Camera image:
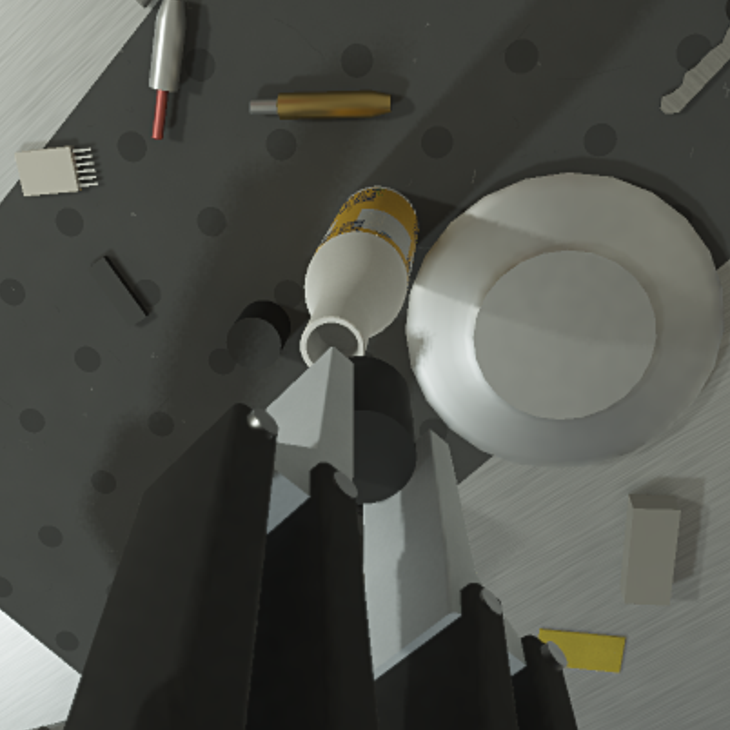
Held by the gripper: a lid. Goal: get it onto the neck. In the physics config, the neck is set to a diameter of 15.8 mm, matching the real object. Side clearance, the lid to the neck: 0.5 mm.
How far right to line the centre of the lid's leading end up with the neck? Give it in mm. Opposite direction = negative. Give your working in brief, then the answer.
Leading end at x=359, y=400, neck at x=332, y=347
Gap along the axis ≈ 36.8 mm
Pushed straight on, it lands at x=375, y=341
Its miss has a component of 38.8 px right
Scale that way ≈ 4.15 px/mm
Offset = 38.8 / 4.15 = 9.3 mm
=> -9.3
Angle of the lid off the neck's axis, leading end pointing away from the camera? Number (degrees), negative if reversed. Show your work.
Leading end at x=359, y=400
20 mm back along its center line: x=360, y=452
If it were straight, that would be at x=349, y=441
The difference has a component of 7.5 px away from the camera
At about 4.83 px/mm, that's 7.5 / 4.83 = 1.6 mm
Its rear end leans asin(1.6 / 20) = 5° that way, so its leading end points toward the camera
=> -5
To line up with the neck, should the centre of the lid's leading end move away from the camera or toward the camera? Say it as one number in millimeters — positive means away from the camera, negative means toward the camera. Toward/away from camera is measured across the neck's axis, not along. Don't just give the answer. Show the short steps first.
Leading end at x=359, y=400, neck at x=332, y=347
Gap along the axis ≈ 36.8 mm
Pushed straight on, it lands at x=375, y=341
Its miss has a component of 18.5 px toward the camera
Scale that way ≈ 3.91 px/mm
Offset = 18.5 / 3.91 = 4.7 mm
=> 4.7
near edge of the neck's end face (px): x=341, y=318
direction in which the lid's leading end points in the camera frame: [0.03, -0.48, 0.88]
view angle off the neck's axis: 21°
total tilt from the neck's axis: 9°
